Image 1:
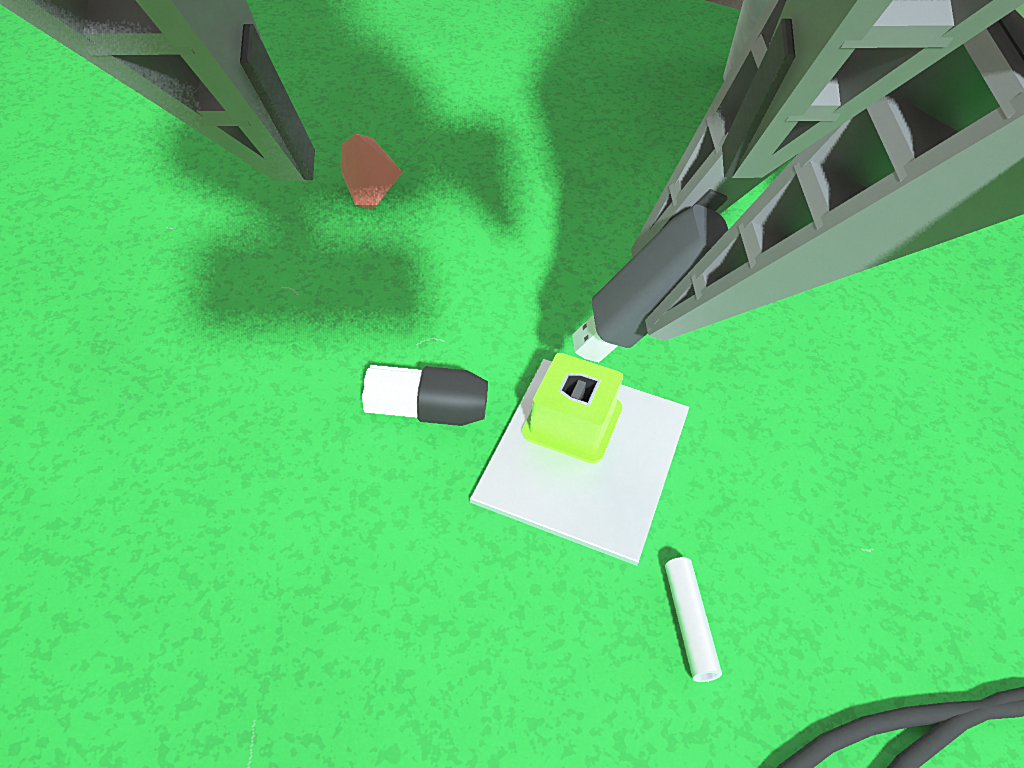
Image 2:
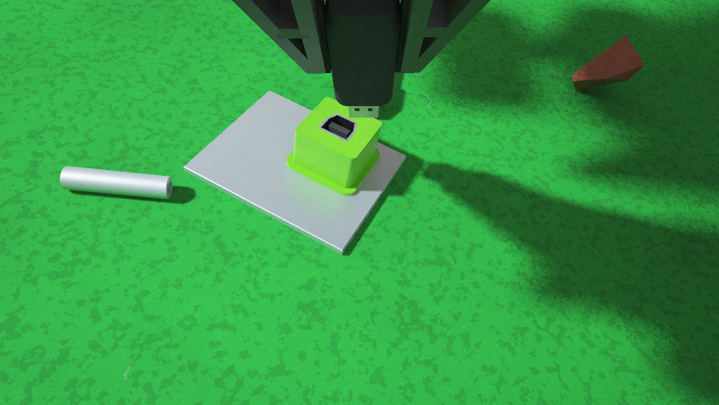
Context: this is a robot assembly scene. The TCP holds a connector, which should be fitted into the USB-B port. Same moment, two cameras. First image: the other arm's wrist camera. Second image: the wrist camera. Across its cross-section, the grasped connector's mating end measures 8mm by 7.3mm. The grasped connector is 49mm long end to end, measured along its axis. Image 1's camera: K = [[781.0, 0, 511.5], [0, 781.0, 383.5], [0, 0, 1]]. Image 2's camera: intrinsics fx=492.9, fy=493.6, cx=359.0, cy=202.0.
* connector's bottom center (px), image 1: (584, 347)
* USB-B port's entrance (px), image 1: (578, 387)
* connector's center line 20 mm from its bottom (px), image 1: (631, 304)
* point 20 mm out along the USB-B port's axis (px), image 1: (588, 334)
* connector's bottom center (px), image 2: (363, 105)
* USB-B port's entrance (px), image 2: (339, 126)
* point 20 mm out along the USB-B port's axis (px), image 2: (349, 70)
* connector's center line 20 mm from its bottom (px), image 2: (363, 70)
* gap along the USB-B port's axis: 9.6 mm
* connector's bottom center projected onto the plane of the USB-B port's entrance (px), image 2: (358, 131)
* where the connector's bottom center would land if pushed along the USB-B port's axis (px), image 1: (580, 371)
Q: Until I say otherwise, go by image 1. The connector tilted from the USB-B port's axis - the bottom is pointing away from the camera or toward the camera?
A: away
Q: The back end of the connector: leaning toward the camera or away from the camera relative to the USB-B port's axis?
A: toward
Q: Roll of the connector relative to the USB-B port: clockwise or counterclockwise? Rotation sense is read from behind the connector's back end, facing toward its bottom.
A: counterclockwise
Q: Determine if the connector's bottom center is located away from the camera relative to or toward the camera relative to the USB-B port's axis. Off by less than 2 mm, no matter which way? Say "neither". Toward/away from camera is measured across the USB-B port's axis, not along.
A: away
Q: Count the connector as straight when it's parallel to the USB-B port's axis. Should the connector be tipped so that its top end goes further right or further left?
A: left
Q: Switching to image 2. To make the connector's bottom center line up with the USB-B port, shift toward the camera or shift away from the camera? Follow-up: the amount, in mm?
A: 0.5 mm away
